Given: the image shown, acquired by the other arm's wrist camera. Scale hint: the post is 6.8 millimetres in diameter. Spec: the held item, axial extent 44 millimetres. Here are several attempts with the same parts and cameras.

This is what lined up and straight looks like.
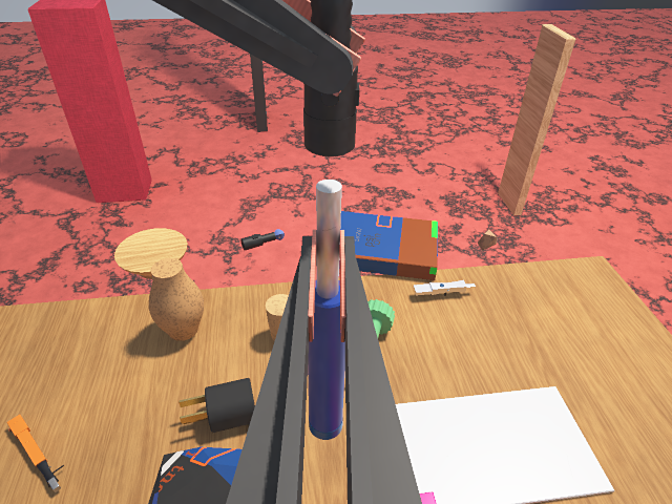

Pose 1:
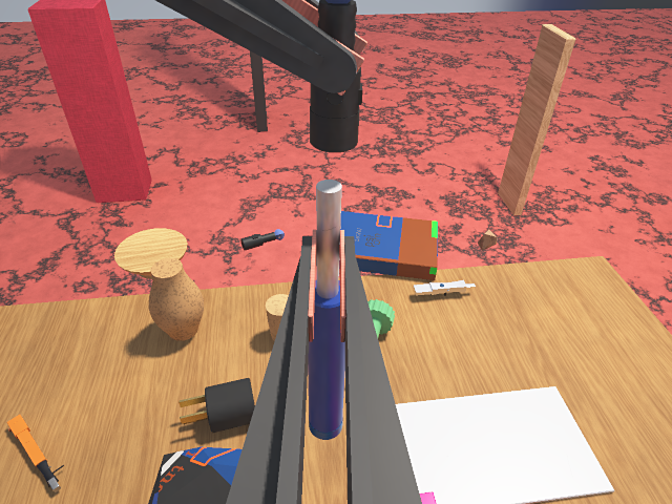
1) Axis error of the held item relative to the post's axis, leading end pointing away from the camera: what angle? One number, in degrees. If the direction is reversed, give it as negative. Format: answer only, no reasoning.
-1

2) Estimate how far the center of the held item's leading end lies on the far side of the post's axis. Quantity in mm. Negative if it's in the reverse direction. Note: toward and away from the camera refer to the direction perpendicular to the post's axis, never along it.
7.2
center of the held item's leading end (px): [333, 142]
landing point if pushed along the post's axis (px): [333, 172]
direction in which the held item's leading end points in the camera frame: [-0.03, 0.78, 0.62]
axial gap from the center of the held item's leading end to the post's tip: 9.0 mm

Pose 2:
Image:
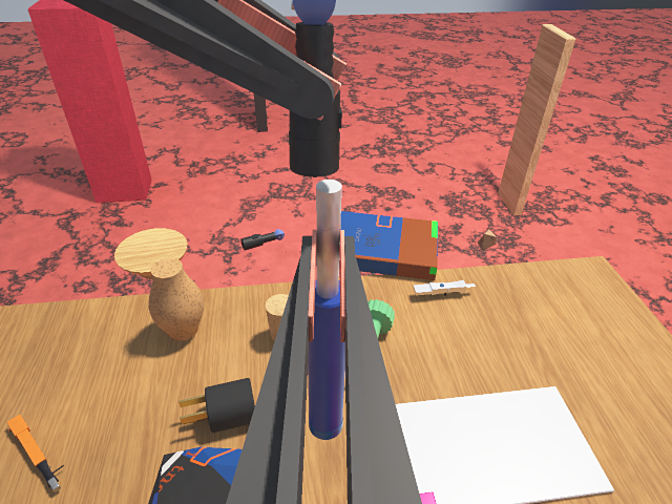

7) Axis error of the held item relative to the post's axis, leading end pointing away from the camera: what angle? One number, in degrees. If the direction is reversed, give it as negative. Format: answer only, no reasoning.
-9

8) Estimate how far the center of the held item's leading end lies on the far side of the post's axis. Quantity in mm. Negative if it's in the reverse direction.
-0.4
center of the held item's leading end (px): [314, 168]
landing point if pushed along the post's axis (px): [314, 186]
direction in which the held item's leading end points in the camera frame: [-0.02, 0.86, 0.51]
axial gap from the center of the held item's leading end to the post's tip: 5.6 mm

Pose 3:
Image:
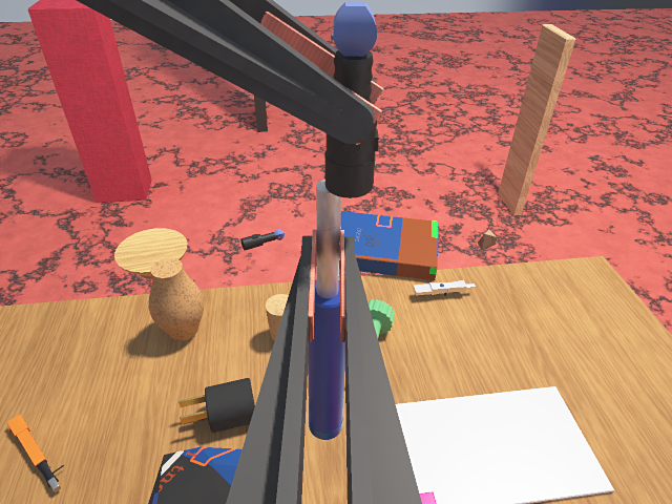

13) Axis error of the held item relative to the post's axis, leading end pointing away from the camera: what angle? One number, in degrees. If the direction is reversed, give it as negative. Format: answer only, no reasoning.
0

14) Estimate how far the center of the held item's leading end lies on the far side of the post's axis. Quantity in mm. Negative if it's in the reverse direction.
-0.4
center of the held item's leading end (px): [349, 185]
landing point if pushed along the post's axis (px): [349, 187]
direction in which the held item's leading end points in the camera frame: [-0.01, 0.77, 0.64]
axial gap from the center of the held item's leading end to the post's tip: 0.6 mm

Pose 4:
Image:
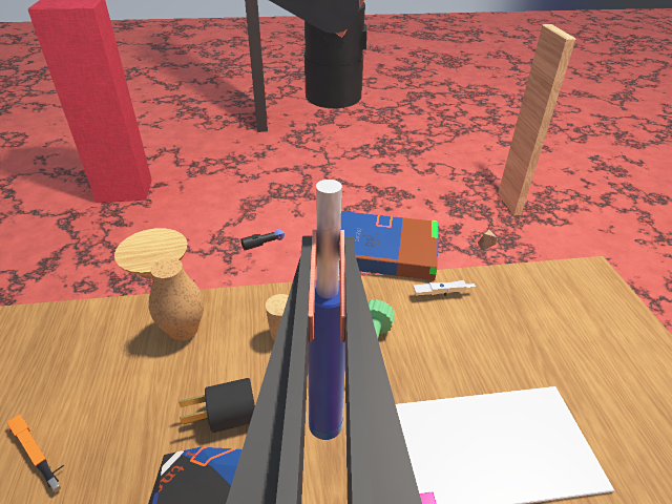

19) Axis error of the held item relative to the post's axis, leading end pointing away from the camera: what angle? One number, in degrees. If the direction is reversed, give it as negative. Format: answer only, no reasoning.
3

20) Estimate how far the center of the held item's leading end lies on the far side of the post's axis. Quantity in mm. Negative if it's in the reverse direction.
-3.6
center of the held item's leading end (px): [333, 96]
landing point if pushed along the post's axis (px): [331, 193]
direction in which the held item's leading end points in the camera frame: [-0.01, 0.74, 0.67]
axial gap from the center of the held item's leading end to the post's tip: 25.7 mm

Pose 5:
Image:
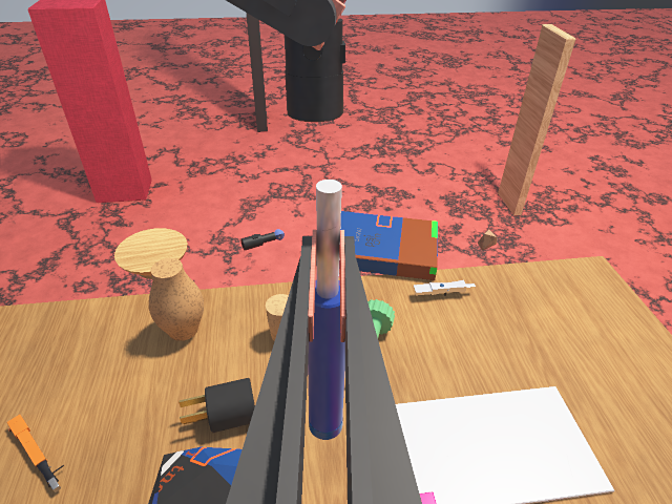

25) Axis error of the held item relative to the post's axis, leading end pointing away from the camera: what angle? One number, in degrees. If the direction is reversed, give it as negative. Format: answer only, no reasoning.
-8

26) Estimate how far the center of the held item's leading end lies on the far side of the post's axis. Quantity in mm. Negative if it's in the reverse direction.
-5.6
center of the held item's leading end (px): [315, 114]
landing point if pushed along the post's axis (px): [315, 197]
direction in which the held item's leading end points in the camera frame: [0.00, 0.85, 0.53]
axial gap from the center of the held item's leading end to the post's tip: 22.4 mm

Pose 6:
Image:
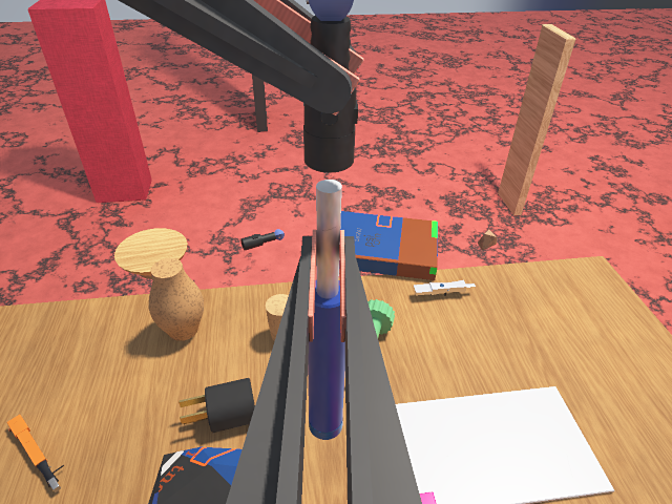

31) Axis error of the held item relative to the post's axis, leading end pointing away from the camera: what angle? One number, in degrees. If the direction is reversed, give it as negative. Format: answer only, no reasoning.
0

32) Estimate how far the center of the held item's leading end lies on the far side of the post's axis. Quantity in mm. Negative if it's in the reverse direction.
0.1
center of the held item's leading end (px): [329, 160]
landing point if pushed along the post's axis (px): [328, 185]
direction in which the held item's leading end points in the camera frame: [-0.02, 0.77, 0.64]
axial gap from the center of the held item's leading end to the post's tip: 7.5 mm

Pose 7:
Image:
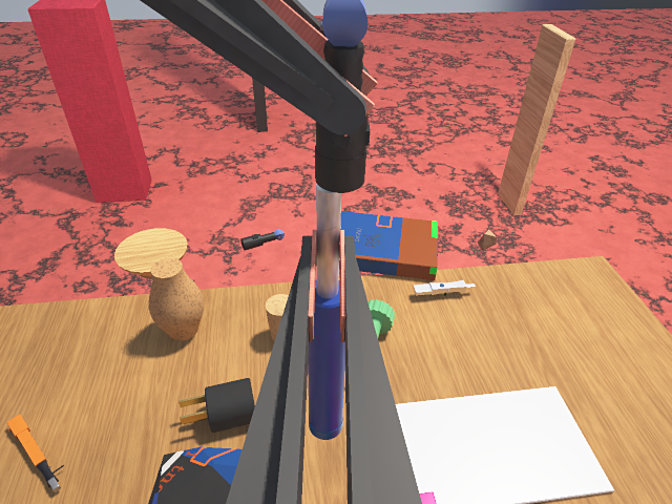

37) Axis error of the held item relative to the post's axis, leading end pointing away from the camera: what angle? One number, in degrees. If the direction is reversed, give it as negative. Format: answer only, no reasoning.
1

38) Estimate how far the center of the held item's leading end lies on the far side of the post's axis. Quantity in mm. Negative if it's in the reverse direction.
-2.3
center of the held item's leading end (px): [340, 179]
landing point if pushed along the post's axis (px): [339, 191]
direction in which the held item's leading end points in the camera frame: [-0.02, 0.76, 0.65]
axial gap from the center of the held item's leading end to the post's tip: 3.4 mm
